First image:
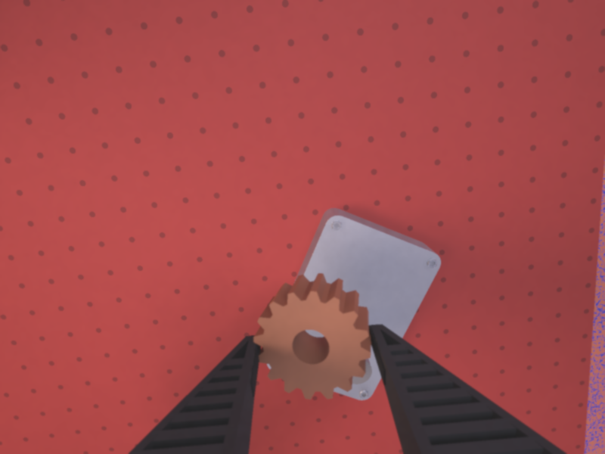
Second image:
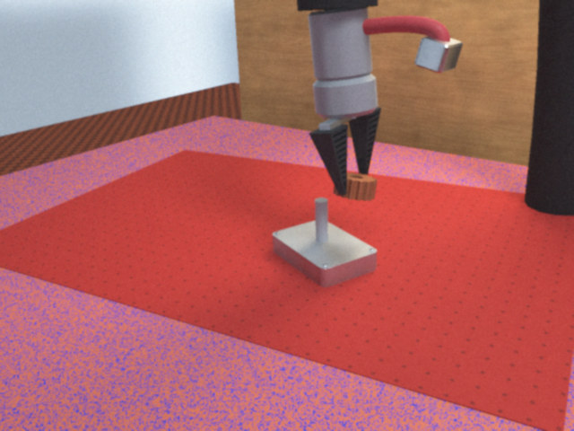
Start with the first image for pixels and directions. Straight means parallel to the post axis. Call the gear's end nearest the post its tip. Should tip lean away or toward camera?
toward
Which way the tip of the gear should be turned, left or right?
It should be turned to the left.
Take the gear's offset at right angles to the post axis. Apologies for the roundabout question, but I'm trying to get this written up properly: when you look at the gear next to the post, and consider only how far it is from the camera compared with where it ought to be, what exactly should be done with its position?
Move it farther from the camera
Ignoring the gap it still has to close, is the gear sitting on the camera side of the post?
Yes
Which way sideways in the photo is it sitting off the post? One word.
left
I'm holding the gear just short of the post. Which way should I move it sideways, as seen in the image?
Right.
